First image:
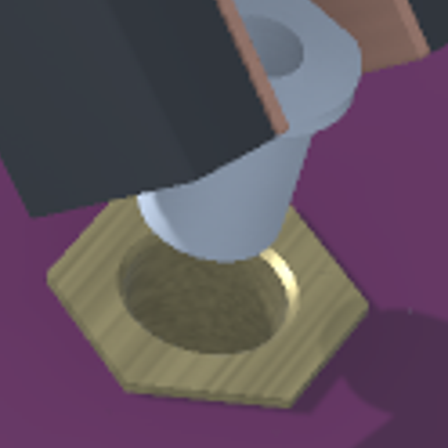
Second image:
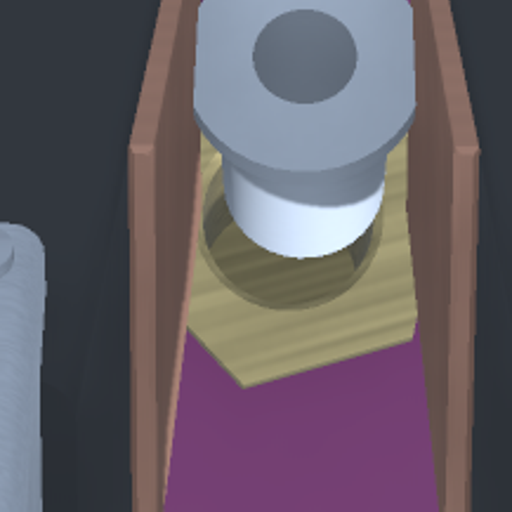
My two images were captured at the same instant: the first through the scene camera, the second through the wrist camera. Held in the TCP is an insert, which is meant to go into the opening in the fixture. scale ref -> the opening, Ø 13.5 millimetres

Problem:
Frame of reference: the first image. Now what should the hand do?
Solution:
Swing the insert's rear end 5.2° left, pivoting on its bottom. Shift the insert 1.0 mm right. Then guide it straight in.
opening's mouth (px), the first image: [207, 288]
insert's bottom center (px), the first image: [209, 206]
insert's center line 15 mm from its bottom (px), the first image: [250, 79]
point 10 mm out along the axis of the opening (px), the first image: [223, 203]
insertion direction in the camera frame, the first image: [-0.01, 0.76, 0.65]
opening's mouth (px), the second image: [288, 212]
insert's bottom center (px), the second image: [304, 178]
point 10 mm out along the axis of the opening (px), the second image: [295, 166]
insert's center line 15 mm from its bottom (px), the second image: [304, 82]
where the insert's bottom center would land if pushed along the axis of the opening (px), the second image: [297, 222]
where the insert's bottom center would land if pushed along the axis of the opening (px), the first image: [195, 286]
